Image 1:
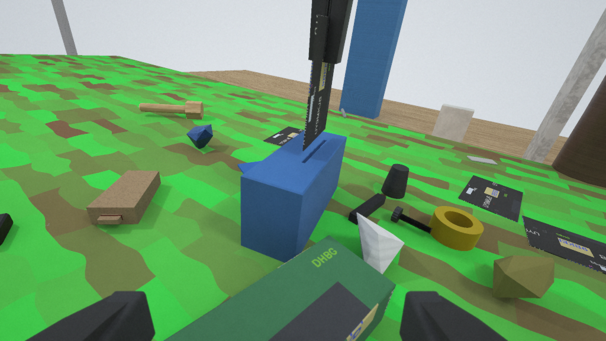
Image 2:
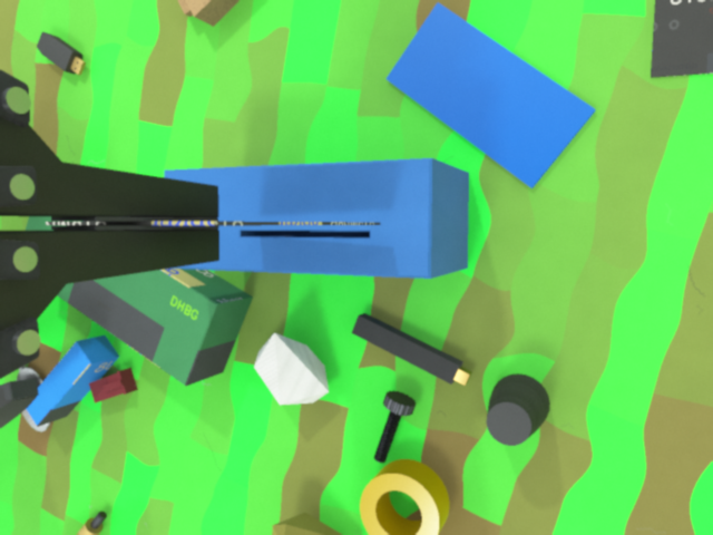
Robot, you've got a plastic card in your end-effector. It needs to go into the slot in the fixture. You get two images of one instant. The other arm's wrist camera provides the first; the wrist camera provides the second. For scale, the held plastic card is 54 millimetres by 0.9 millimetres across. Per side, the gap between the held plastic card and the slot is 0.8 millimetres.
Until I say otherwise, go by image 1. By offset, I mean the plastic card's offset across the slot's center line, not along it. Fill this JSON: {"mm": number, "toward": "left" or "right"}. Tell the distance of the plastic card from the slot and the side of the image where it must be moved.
{"mm": 1.6, "toward": "right"}

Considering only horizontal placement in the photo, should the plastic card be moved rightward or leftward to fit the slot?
It should be moved rightward.
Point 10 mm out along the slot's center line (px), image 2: (288, 234)
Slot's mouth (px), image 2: (301, 234)
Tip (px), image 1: (315, 138)
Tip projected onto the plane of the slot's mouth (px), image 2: (320, 223)
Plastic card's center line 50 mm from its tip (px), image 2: (223, 223)
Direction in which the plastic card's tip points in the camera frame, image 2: [0.45, -0.07, 0.89]
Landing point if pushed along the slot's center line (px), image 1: (314, 145)
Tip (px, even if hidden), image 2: (312, 223)
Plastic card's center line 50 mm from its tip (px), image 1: (323, 75)
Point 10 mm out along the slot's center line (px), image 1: (317, 138)

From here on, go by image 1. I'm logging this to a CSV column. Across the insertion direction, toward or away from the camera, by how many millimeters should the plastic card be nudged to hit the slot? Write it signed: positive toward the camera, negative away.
8.7

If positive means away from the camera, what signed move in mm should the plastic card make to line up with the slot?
-8.7 mm
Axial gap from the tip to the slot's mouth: 6.1 mm
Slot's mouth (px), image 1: (315, 149)

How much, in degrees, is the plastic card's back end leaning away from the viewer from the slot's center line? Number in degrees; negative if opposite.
-3

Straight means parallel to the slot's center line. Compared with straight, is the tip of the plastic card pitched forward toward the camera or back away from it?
The tip is pitched back away from the camera.
